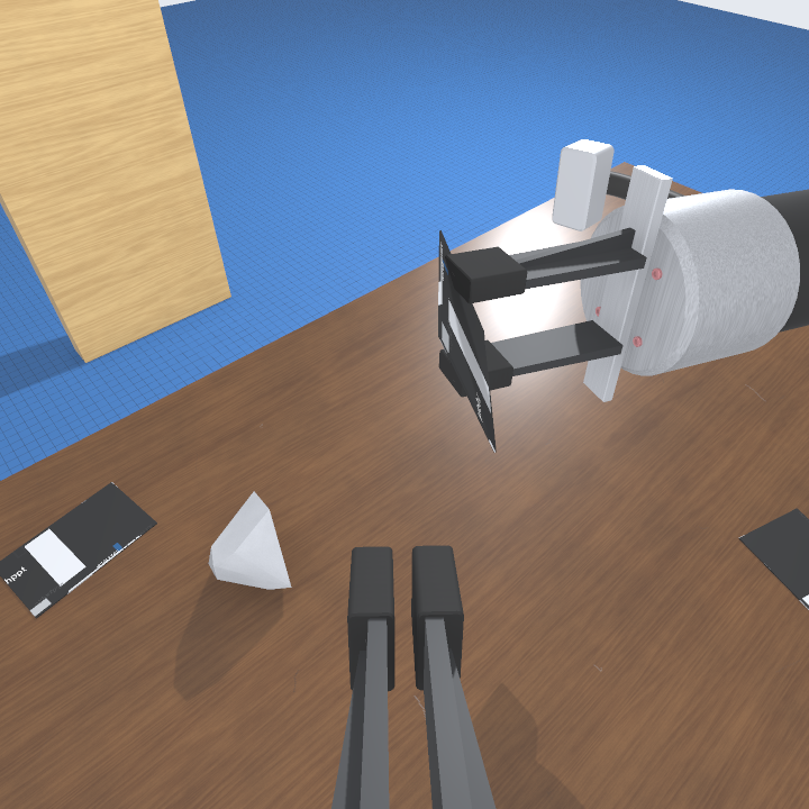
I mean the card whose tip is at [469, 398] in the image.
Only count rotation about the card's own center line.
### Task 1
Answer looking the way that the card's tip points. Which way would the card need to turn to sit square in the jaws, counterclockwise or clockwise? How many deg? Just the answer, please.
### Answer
25° counterclockwise
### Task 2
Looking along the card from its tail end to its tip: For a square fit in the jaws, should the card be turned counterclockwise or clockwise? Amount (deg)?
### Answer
25° counterclockwise
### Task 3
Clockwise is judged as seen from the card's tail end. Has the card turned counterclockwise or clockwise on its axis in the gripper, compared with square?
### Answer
clockwise
